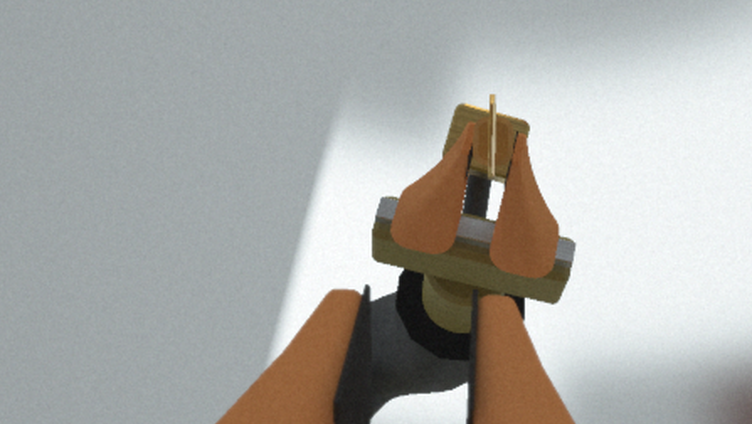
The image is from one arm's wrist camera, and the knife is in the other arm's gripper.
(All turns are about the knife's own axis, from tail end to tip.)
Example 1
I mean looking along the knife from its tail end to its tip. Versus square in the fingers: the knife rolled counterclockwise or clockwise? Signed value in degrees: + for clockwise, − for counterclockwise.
11.8
